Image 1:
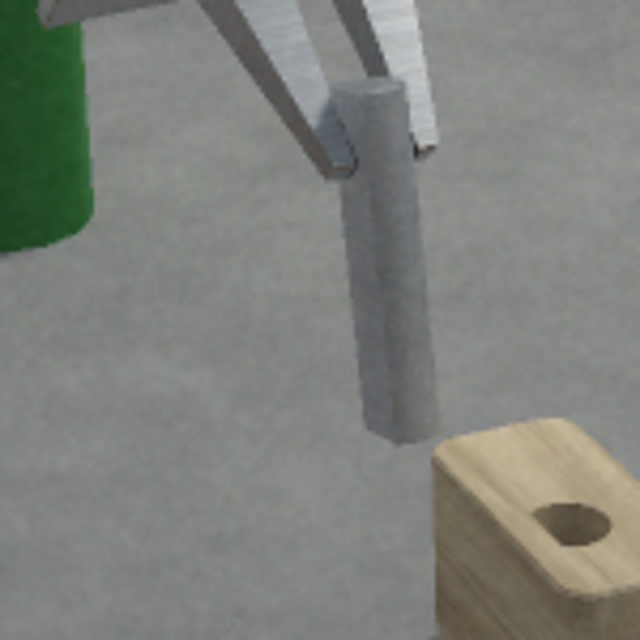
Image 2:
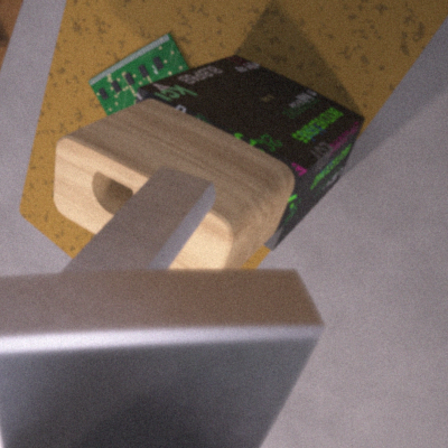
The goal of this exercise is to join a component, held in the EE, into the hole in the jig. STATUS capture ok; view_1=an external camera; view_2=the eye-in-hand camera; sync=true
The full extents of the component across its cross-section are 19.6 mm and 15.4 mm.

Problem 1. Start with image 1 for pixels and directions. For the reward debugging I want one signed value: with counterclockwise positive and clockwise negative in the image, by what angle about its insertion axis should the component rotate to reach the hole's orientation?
-5°
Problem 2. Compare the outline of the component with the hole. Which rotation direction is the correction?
Clockwise
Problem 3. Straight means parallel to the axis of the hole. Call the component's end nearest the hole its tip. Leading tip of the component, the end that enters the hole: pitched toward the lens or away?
Toward the lens
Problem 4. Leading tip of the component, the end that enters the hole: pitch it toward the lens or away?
Away
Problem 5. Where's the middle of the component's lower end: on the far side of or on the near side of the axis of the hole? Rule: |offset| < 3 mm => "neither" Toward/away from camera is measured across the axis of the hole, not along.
Far side
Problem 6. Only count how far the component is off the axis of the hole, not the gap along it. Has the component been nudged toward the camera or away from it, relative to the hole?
Away from it
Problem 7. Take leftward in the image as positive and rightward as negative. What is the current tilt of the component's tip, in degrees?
-4°
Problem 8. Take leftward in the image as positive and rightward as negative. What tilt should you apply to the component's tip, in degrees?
4°
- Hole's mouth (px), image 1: (568, 524)
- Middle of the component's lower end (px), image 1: (400, 431)
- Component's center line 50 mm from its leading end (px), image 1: (379, 229)
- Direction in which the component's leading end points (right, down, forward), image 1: [0.12, 0.98, 0.14]
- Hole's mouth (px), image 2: (112, 192)
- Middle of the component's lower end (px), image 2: (184, 188)
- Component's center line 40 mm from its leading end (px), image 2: (126, 259)
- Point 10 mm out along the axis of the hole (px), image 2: (95, 202)
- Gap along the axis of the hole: 13 mm
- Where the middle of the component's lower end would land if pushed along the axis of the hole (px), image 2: (206, 174)
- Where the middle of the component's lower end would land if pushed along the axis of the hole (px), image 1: (402, 481)
